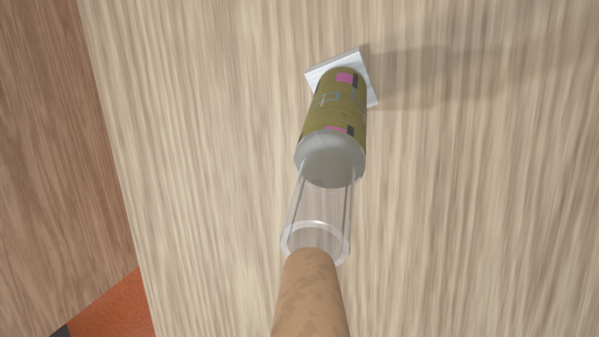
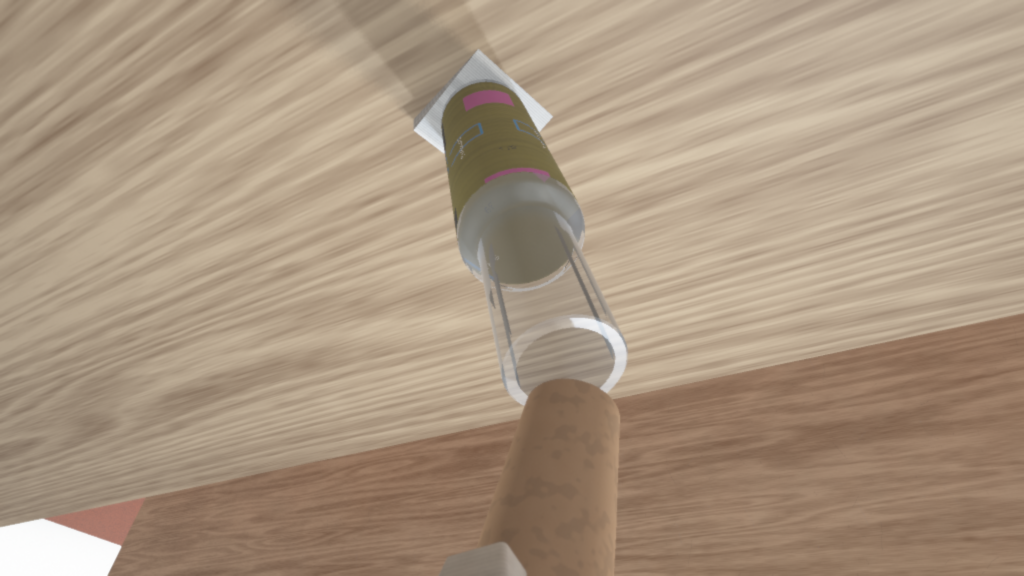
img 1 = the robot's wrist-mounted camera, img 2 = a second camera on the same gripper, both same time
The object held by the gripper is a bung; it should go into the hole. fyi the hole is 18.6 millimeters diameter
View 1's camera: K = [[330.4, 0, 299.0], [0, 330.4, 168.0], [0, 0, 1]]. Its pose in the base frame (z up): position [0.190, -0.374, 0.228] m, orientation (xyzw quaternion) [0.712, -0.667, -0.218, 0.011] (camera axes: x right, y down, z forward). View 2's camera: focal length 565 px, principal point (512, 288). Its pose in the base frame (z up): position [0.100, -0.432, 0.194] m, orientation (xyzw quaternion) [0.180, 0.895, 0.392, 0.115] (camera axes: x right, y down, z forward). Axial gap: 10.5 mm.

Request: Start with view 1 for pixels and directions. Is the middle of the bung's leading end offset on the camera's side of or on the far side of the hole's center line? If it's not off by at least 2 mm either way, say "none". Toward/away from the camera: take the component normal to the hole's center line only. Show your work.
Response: View 1: leading end at (309, 270), hole at (314, 247)
View 2: leading end at (571, 413), hole at (565, 367)
Let g be the gap along the axis, d the offset away from view 1's camera, and s the offset to the right in view 1
s ≈ -0.3 mm
In view 1 it looks 7.0 mm out along the axis: 0.76 g + 0.65 d = 7.0
In view 2 it looks -1.5 mm across the axis (right is positive): 1.0 d = -1.5
Solving: g = 10.5 mm, d = -1.5 mm
Answer: none
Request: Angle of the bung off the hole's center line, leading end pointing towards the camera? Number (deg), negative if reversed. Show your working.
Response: If it were straight, the bung would be seen about 53° from end-on
It's seen about 33° from end-on
Its rear end leans 53 - 33 = 20° towards the camera, so its leading end points away from the camera
Answer: -20
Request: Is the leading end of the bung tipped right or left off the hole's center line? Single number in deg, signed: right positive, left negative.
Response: -6
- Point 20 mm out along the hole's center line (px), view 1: (304, 301)
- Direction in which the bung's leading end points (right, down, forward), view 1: [0.02, -0.28, 0.96]
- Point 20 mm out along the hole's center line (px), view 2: (595, 455)
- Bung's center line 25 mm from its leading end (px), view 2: (546, 552)
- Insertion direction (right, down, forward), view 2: [-0.15, -0.56, 0.81]
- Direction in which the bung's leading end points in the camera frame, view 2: [0.22, -0.55, 0.80]
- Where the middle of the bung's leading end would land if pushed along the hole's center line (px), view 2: (558, 371)
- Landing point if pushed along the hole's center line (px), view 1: (314, 244)
